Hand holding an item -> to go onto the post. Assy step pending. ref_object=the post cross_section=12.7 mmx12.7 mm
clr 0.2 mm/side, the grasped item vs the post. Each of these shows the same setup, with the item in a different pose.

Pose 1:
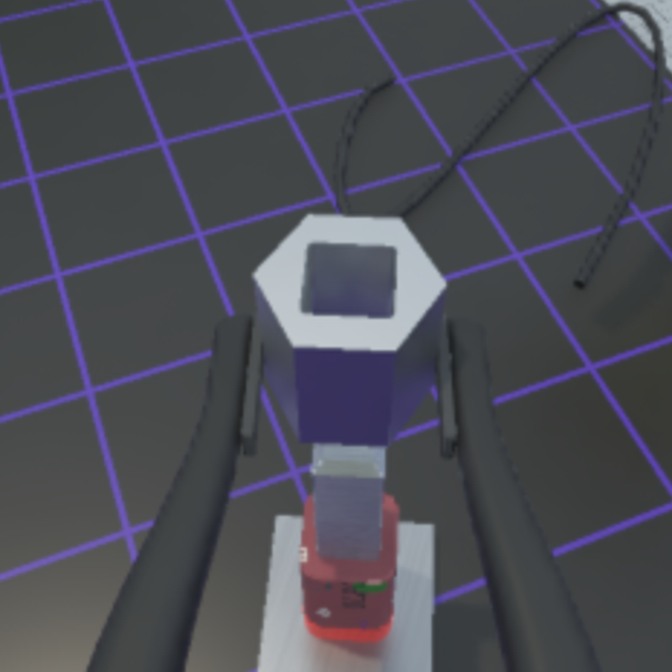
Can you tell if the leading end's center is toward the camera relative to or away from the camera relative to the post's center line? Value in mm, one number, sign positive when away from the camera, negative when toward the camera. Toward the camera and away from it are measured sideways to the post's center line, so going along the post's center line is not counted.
0

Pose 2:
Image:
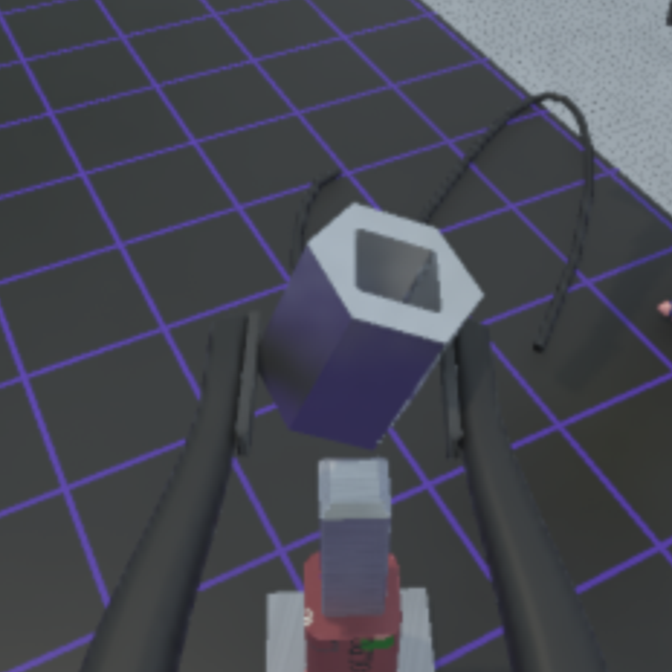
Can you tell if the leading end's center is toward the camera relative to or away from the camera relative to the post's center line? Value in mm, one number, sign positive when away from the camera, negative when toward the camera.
0

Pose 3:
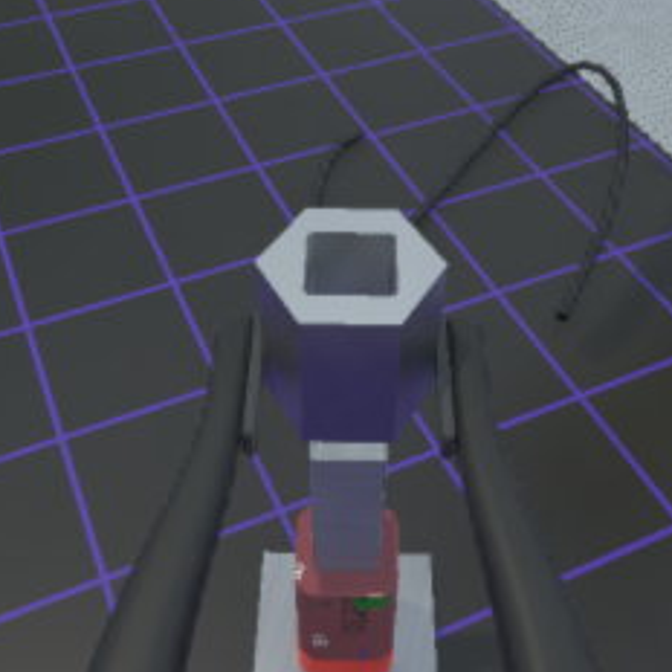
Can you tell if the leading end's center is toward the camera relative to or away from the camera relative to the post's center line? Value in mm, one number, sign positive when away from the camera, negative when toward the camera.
0

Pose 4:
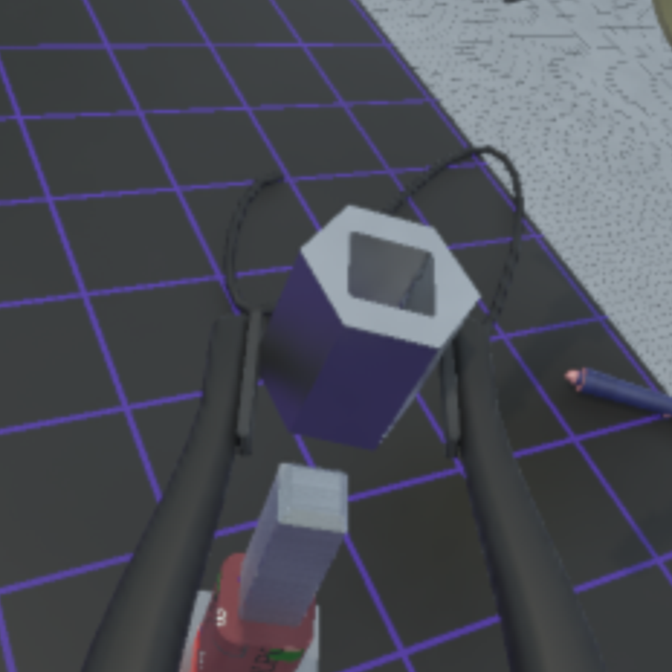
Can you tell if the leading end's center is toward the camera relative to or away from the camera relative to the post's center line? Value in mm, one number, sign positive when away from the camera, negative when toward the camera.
0
